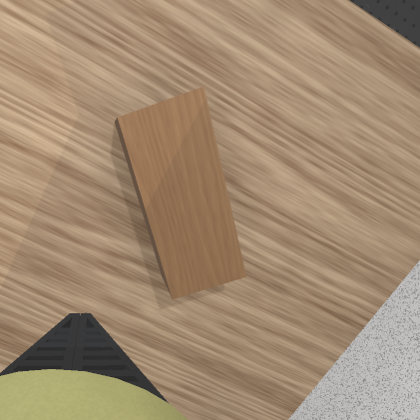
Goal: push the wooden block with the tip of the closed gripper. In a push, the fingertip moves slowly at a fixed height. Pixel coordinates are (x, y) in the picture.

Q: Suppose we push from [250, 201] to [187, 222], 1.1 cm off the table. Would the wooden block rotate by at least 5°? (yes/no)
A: yes
